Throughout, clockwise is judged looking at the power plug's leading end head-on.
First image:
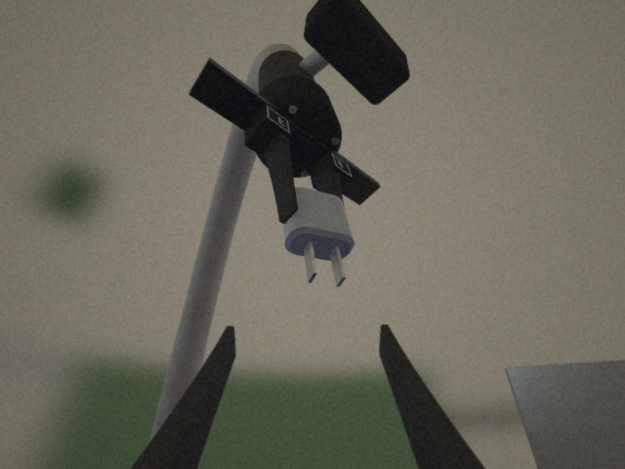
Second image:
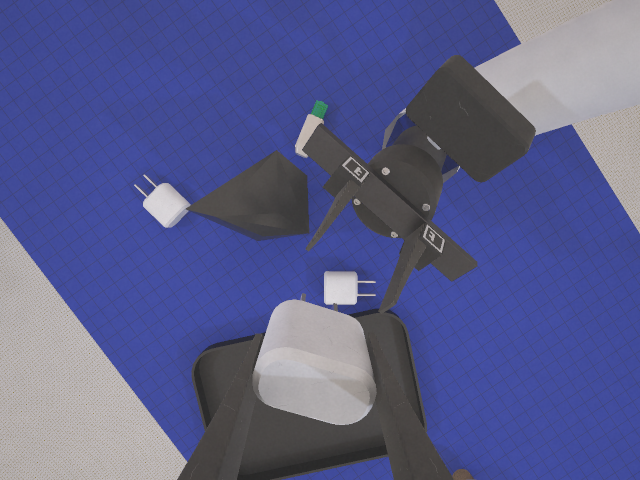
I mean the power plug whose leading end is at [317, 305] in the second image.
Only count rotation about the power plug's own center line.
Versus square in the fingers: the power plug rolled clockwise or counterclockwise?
counterclockwise
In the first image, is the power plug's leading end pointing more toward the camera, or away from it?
toward
